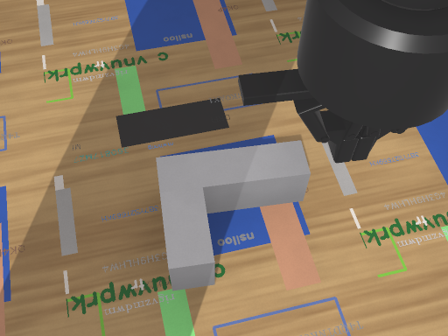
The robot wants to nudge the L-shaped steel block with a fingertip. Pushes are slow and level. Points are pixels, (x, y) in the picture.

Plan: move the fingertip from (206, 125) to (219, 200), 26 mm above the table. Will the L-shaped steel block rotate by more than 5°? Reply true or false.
false
